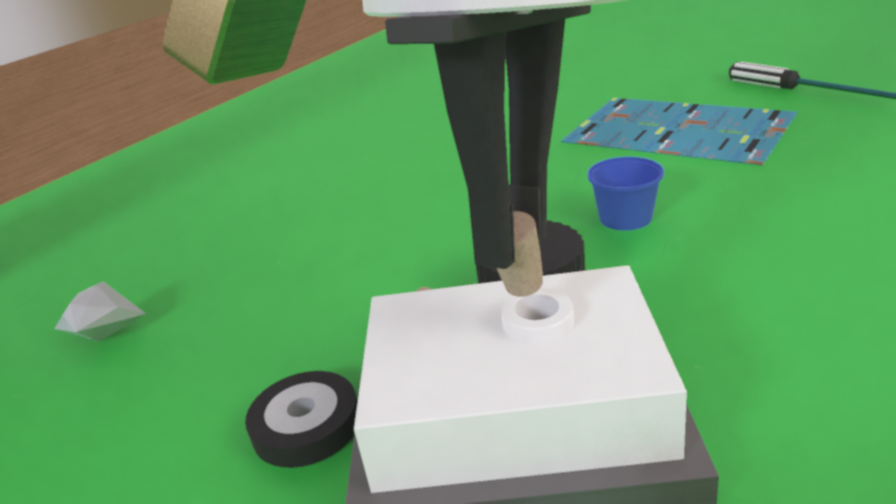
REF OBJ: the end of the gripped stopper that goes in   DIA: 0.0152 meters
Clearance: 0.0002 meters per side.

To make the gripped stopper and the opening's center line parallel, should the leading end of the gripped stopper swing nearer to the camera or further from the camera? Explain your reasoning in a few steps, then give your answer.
Leading end at (523, 282)
10 mm back along its center line: (518, 261)
If it were straight, that would be at (521, 257)
The difference has a component of 3.0 px nearer to the camera
At about 1.59 px/mm, that's 3.0 / 1.59 = 1.9 mm
Its upper end leans asin(1.9 / 10) = 11° that way, so its leading end points further from the camera
Final answer: Nearer
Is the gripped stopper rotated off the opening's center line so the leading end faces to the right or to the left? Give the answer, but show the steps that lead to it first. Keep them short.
Leading end at (523, 282)
10 mm back along its center line: (518, 261)
If it were straight, that would be at (521, 257)
The difference has a component of 3.4 px to the left
At about 3.08 px/mm, that's 3.4 / 3.08 = 1.1 mm
Its upper end leans asin(1.1 / 10) = 6° that way, so its leading end points to the right
Final answer: Right
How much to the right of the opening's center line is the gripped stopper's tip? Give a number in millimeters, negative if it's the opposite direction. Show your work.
Leading end at (523, 282), opening at (536, 307)
Gap along the axis ≈ 12.3 mm
Pushed straight in, it lands at (526, 312)
Its miss has a component of 10.5 px to the left
Scale that way ≈ 2.92 px/mm
Offset = 10.5 / 2.92 = 3.6 mm
Final answer: -3.6
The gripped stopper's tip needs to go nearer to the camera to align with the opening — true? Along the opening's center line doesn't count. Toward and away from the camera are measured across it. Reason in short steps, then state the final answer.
Leading end at (523, 282), opening at (536, 307)
Gap along the axis ≈ 12.3 mm
Pushed straight in, it lands at (526, 312)
Its miss has a component of 5.1 px nearer to the camera
Scale that way ≈ 1.68 px/mm
Offset = 5.1 / 1.68 = 3.0 mm
Final answer: No
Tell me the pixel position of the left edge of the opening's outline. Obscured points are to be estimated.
(514, 308)
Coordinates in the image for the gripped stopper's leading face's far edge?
(522, 269)
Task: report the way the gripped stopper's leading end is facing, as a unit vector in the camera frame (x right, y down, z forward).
[0.25, 0.73, 0.64]
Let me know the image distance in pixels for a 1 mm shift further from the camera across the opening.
1.7
